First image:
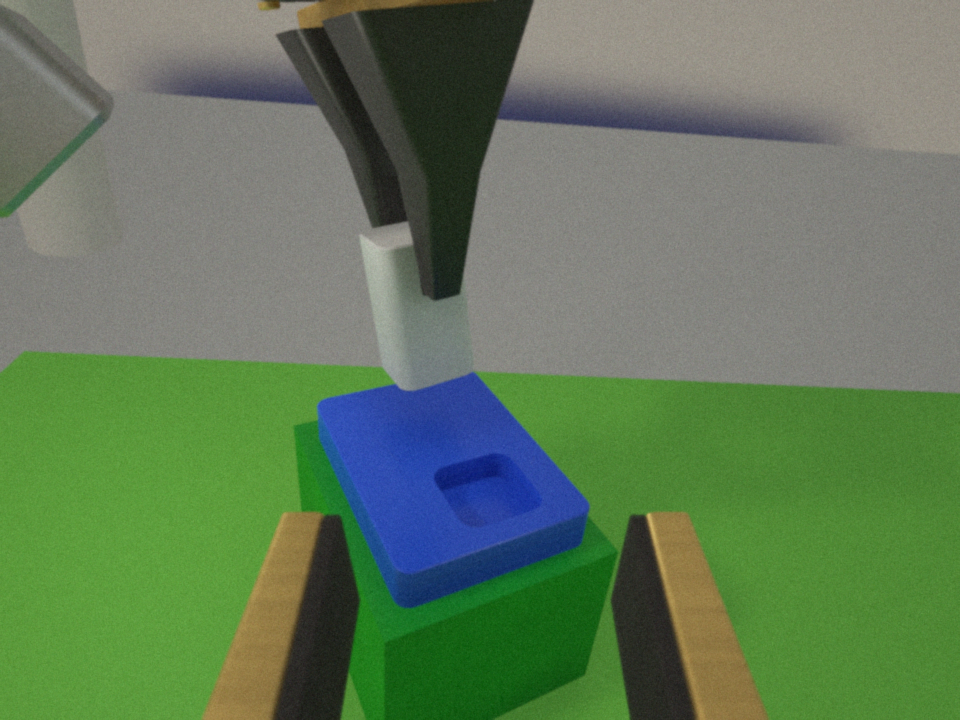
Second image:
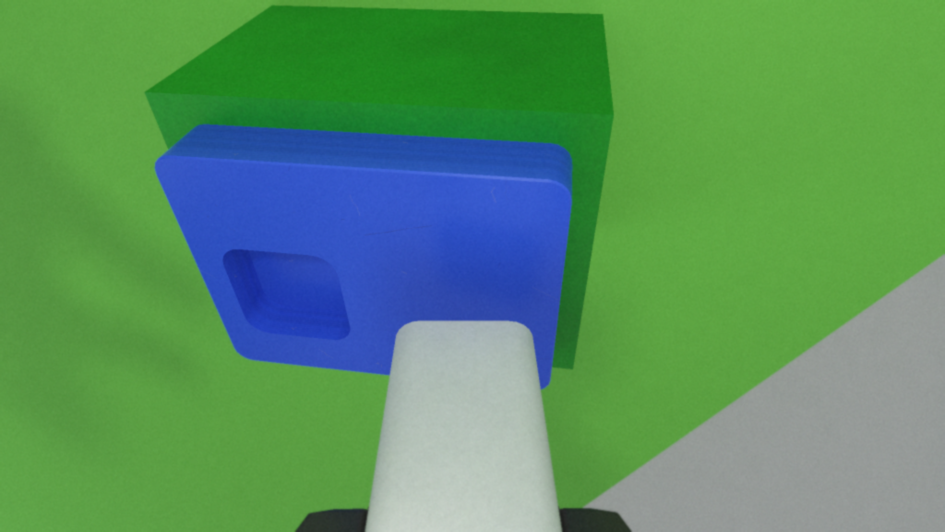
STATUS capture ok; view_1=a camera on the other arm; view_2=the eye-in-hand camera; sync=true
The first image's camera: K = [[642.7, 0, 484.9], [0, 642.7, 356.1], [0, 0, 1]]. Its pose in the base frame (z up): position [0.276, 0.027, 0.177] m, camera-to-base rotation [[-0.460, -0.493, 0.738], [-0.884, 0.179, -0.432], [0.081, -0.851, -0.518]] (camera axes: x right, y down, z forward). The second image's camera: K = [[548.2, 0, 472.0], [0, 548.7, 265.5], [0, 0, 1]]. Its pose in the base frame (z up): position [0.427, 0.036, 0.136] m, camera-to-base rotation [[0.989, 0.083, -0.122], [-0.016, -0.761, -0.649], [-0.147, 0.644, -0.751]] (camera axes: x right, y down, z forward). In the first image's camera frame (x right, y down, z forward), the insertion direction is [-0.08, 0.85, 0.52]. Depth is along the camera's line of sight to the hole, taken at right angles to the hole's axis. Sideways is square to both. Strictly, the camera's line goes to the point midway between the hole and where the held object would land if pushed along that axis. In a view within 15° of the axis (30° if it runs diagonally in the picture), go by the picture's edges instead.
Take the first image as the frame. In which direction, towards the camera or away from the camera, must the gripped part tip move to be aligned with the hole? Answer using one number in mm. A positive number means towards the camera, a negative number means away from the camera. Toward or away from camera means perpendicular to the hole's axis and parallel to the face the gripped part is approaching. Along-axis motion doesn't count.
32.3
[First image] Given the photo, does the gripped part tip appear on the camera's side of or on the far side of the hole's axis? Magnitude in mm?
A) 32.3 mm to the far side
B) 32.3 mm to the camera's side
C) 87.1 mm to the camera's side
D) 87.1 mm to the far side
A
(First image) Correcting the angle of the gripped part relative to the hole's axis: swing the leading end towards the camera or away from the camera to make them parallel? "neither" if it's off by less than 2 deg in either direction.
Away
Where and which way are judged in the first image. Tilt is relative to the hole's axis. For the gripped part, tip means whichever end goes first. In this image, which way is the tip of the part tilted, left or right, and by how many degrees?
Right, 9.7 degrees
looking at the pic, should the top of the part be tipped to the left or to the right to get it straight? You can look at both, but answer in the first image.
right
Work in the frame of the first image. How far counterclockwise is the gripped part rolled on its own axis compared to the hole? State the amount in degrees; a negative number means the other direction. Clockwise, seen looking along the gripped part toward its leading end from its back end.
-1.1
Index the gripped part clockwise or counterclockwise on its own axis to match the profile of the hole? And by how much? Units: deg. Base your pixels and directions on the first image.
Counterclockwise, 1.1 deg
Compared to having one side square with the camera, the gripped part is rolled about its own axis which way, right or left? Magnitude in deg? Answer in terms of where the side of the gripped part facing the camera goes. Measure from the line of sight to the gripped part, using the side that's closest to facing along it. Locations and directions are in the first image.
Right, 18.1 deg
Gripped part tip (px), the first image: (427, 368)
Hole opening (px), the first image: (487, 487)
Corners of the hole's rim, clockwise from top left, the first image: (428, 471), (504, 449), (548, 504), (466, 532)
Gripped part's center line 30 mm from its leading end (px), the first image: (413, 266)
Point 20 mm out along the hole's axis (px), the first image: (494, 424)
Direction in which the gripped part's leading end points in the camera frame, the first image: [0.09, 0.89, 0.44]
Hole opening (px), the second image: (288, 297)
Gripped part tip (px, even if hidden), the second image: (464, 369)
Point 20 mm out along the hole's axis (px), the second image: (241, 379)
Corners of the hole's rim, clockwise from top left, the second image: (216, 247), (333, 257), (353, 341), (250, 331)
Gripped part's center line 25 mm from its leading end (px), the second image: (463, 508)
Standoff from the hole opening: 13.8 mm
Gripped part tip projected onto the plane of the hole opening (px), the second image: (476, 311)
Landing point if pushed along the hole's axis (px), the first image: (426, 407)
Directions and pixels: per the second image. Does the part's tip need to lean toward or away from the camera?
It needs to lean toward the camera.
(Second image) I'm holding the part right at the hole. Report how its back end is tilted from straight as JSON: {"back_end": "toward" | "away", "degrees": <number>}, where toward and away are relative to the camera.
{"back_end": "toward", "degrees": 9.2}
